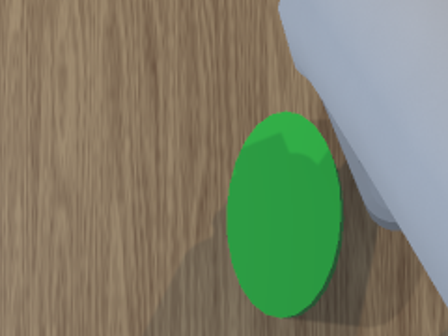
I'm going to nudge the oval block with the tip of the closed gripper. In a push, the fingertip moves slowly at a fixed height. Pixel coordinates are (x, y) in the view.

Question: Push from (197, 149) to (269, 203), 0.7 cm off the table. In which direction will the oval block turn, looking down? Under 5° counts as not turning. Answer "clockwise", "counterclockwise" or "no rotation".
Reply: no rotation

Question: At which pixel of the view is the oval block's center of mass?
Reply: (286, 215)

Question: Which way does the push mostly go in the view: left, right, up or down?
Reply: right
